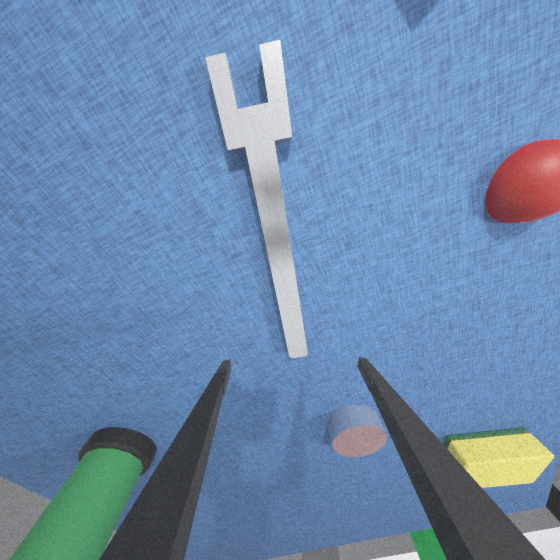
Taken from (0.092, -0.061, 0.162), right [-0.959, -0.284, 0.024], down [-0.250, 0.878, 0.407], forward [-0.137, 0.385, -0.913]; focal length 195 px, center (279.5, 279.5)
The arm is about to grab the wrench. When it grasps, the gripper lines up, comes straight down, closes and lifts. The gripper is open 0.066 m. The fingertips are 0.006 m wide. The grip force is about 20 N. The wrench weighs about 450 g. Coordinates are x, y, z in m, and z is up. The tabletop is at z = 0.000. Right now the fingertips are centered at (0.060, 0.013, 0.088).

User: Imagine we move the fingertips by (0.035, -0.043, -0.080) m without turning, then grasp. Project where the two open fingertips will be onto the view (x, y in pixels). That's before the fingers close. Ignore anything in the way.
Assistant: (217, 233) and (302, 233)

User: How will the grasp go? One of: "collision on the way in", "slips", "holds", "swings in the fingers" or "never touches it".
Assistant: holds

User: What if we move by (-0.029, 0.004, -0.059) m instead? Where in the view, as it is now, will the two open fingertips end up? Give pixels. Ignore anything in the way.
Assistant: (280, 316) and (360, 315)

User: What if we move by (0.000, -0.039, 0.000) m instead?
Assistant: (247, 300) and (395, 299)

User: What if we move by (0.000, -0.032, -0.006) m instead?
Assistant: (246, 306) and (381, 305)

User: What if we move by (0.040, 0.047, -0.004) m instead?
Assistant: (150, 402) and (261, 399)

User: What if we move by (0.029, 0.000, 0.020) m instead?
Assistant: (149, 388) and (313, 385)

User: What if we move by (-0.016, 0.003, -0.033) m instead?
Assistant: (263, 332) and (358, 331)

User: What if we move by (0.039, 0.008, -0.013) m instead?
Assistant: (165, 341) and (281, 339)
